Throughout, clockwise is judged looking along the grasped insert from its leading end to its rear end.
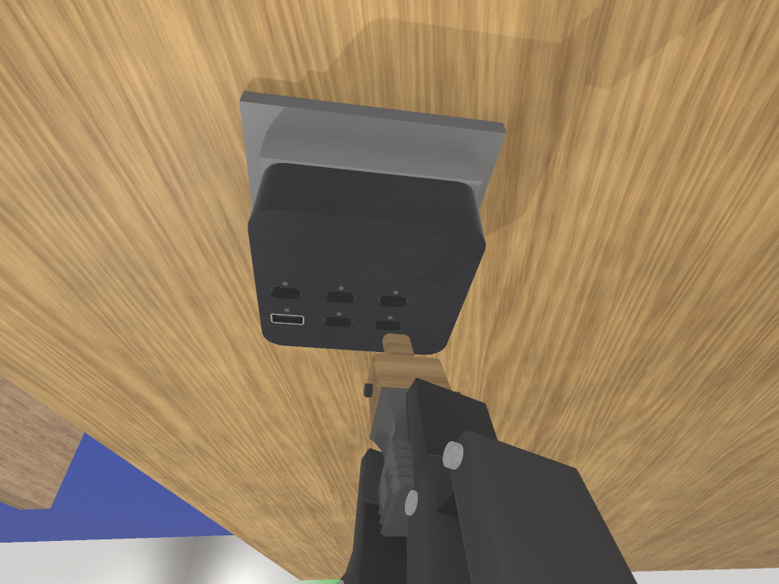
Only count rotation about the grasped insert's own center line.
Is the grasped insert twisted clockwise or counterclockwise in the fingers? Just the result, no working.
Clockwise
